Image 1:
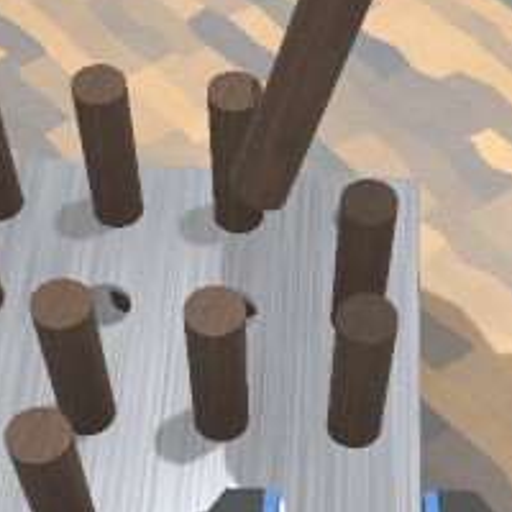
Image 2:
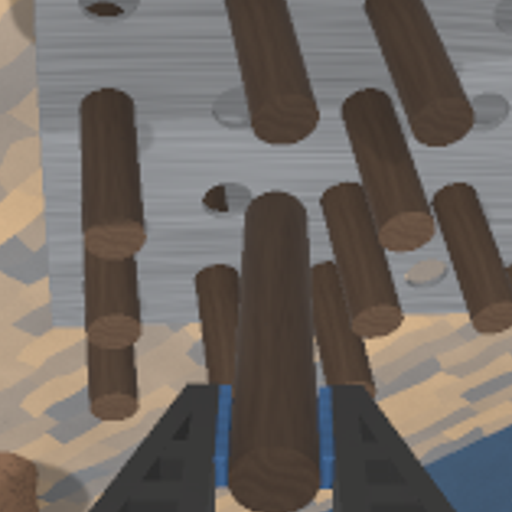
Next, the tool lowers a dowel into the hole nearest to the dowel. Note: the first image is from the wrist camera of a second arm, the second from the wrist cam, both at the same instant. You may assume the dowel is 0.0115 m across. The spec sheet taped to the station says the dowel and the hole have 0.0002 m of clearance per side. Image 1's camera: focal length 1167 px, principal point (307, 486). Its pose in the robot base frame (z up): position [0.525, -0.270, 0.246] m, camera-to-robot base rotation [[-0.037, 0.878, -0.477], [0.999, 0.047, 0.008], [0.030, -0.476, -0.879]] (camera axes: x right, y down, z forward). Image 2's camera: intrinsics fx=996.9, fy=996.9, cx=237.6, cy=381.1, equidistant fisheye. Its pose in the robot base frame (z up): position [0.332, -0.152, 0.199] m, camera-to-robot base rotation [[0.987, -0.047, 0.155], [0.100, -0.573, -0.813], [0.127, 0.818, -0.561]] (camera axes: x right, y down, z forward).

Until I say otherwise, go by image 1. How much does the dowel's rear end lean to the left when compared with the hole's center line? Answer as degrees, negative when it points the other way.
-19
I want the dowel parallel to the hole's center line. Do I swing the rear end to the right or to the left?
left
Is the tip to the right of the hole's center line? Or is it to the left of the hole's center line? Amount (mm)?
6 mm right
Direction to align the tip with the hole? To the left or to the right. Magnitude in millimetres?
6 mm left
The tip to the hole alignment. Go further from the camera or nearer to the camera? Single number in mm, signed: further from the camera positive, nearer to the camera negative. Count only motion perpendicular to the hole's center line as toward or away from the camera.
1
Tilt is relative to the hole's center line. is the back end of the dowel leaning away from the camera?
yes
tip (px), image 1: (258, 190)
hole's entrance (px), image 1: (230, 310)
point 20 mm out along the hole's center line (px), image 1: (227, 252)
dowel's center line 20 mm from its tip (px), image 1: (293, 104)
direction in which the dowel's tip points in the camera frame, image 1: [-0.34, 0.59, 0.73]
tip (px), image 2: (276, 219)
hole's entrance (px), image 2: (239, 108)
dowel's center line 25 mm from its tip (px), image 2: (275, 290)
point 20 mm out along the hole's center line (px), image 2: (252, 171)
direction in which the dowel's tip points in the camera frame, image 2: [0.03, -0.59, 0.80]
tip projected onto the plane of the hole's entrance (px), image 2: (246, 84)
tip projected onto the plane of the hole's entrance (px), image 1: (259, 315)
